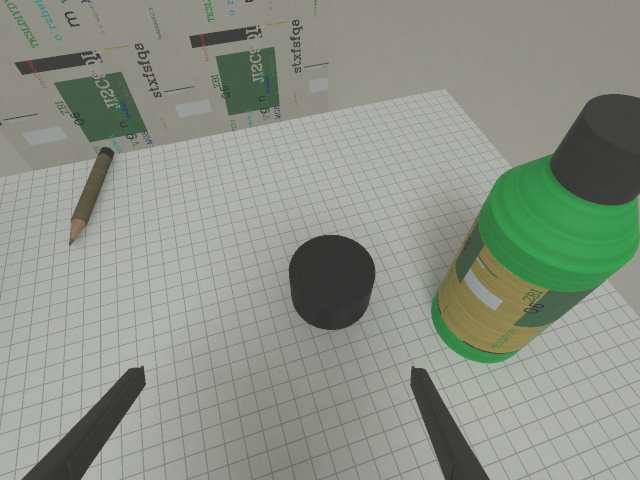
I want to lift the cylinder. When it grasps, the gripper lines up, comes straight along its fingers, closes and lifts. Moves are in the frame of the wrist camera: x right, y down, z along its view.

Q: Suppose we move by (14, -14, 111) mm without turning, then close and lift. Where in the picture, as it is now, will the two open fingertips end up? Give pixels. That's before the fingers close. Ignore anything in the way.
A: (258, 283) and (390, 283)

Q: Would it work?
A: Yes.
